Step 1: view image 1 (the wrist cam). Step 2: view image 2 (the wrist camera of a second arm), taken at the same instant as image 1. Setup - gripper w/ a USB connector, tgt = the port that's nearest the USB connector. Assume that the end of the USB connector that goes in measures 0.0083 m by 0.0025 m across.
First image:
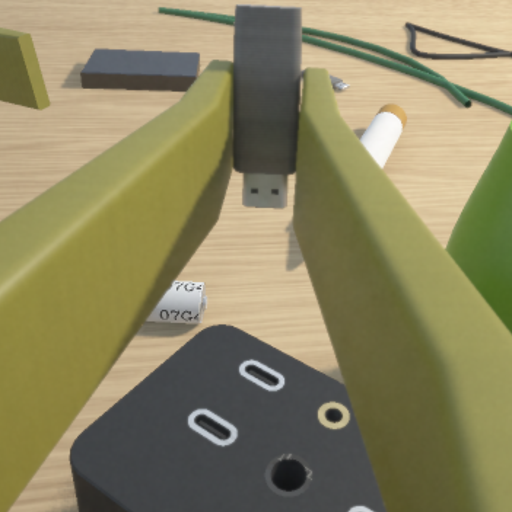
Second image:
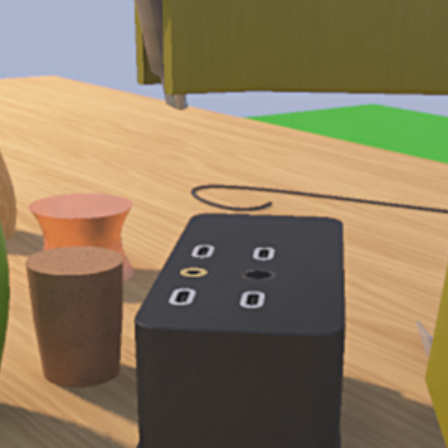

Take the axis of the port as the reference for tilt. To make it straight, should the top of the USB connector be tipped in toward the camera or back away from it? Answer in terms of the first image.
It should be tipped 12 degrees in toward the camera.
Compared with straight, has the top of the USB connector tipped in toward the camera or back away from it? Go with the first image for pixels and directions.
It has tipped 12 degrees back away from the camera.
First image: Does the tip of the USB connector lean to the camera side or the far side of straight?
It leans to the camera side, by 12°.
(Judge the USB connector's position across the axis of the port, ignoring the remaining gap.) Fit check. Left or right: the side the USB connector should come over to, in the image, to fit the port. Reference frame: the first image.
Right
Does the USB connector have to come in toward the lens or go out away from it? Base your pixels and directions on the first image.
in
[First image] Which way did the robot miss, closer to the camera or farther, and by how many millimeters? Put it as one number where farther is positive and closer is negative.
+1 mm
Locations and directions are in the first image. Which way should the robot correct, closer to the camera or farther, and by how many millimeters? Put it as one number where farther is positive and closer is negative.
-1 mm
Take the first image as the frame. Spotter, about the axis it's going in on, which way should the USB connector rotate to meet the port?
Clockwise
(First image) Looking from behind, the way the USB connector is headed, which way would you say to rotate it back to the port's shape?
Clockwise.
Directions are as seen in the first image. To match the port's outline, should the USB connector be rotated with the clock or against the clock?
with
